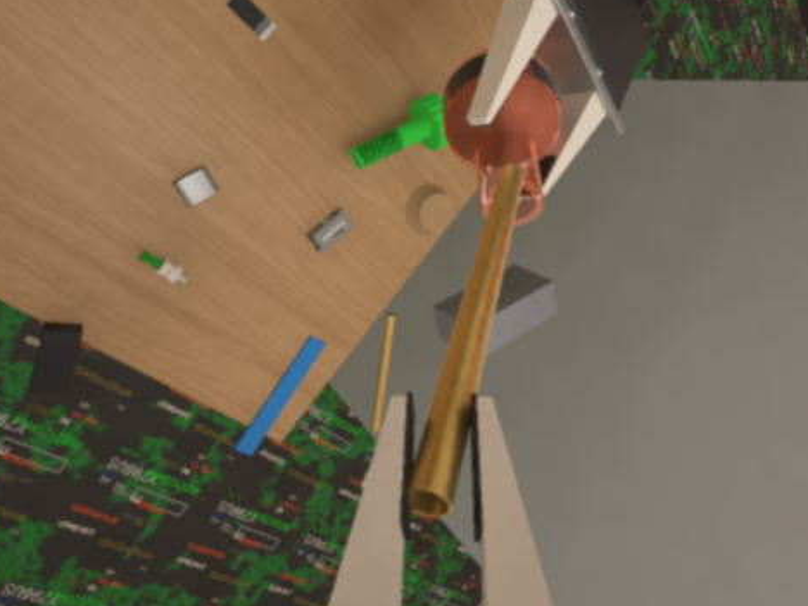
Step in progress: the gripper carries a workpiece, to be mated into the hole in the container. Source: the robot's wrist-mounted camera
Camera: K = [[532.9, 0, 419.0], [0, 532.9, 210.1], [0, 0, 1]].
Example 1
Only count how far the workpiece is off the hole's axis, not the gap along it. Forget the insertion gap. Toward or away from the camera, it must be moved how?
Away from the camera

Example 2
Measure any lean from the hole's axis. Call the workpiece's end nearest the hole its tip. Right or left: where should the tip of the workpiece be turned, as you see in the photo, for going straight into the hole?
left

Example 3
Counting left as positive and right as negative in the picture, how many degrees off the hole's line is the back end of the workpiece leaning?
10°

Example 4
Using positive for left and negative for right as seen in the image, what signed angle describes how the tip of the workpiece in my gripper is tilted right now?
-10°

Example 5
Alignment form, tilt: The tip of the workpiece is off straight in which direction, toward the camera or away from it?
The tip is off straight by 14° away from the camera.

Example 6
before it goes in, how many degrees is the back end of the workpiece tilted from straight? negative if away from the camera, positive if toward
+14°
